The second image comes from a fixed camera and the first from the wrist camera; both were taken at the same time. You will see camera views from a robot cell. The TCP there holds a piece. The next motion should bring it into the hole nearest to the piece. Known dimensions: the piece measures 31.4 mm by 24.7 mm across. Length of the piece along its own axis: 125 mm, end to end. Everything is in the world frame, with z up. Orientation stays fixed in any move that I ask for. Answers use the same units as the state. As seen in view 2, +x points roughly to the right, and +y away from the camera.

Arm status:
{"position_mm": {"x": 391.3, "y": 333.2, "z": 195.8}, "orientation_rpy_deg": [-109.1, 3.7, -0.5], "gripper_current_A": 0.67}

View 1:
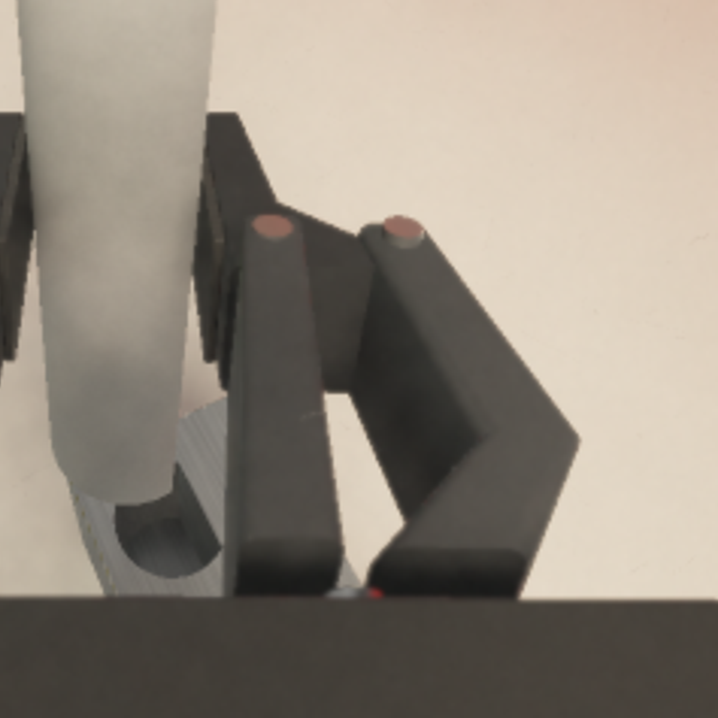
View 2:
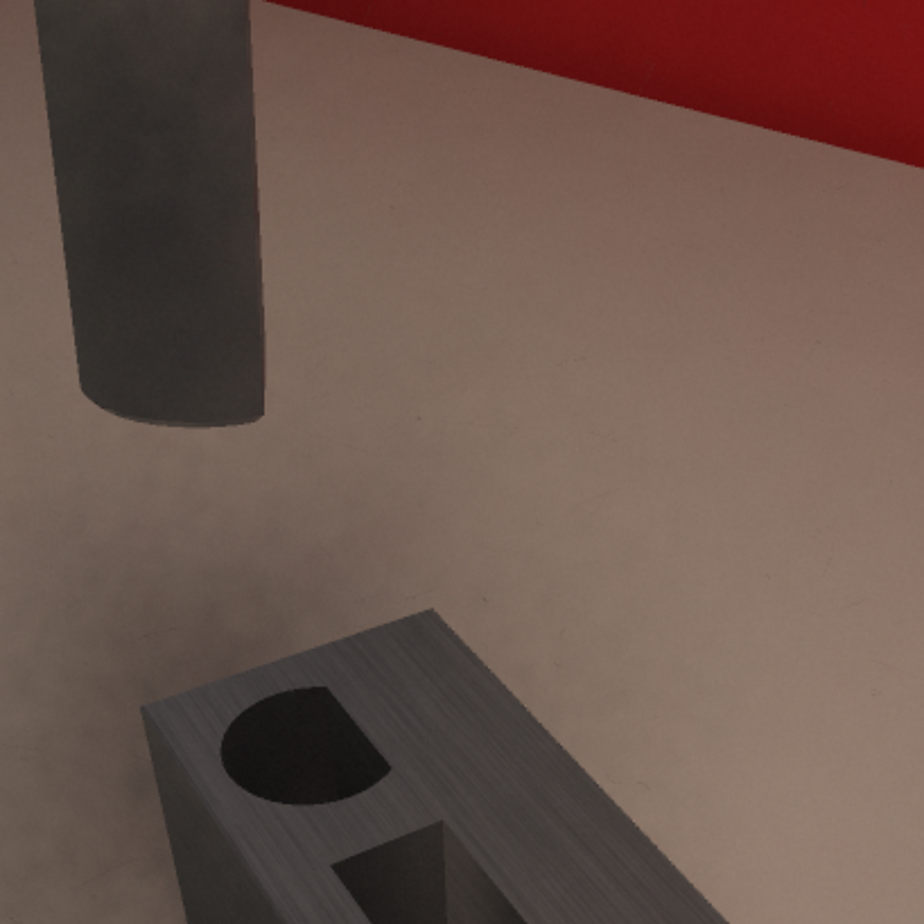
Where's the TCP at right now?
{"x": 391.3, "y": 333.2, "z": 195.8}
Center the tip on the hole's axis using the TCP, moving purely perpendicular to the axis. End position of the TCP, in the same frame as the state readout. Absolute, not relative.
{"x": 400.5, "y": 341.0, "z": 195.8}
